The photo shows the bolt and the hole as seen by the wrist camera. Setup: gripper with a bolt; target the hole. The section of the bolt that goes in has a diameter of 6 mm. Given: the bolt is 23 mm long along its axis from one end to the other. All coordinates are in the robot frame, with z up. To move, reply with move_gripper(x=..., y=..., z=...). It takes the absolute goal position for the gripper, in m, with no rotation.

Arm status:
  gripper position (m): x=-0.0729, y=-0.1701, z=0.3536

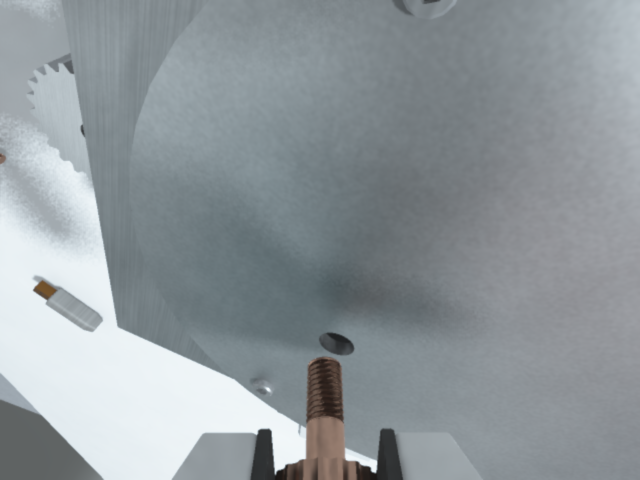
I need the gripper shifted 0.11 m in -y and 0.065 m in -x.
move_gripper(x=-0.1379, y=-0.2801, z=0.3536)
